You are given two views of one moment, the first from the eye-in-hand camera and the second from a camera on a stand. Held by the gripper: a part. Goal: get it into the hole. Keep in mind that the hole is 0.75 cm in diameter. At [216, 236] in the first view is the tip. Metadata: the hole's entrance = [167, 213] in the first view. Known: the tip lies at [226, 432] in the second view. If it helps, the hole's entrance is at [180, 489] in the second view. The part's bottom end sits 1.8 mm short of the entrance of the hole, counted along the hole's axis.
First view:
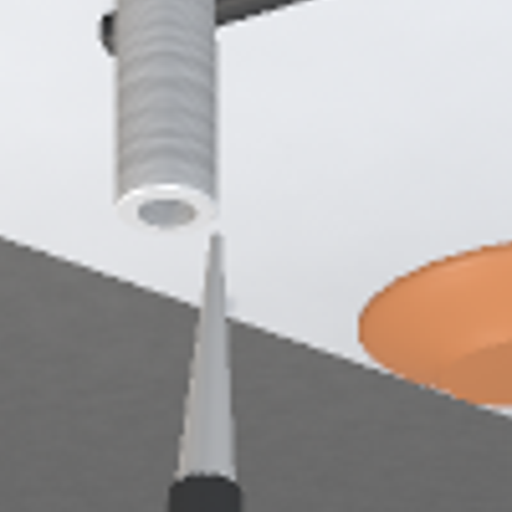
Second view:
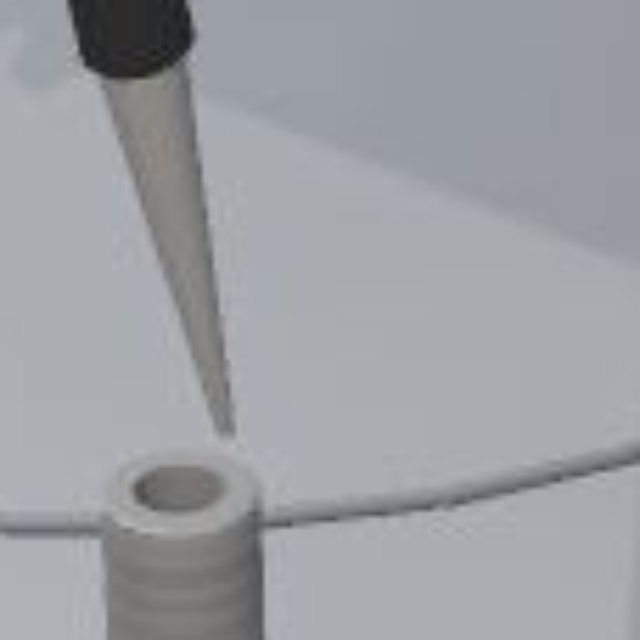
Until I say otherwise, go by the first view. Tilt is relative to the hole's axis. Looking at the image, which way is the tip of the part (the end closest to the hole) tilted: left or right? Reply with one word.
right
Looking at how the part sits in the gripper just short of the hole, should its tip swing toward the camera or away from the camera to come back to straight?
Its tip should swing 9° toward the camera.
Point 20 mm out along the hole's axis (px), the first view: [168, 368]
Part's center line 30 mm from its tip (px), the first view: [207, 453]
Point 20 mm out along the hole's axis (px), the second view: [170, 267]
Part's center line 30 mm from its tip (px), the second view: [151, 106]
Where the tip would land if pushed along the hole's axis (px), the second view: [227, 452]
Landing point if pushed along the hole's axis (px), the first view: [216, 222]
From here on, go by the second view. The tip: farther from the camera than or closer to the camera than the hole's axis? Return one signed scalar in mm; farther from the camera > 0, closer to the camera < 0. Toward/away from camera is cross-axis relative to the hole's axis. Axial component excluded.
5
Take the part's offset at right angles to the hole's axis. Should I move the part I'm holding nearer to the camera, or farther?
I should move it nearer.
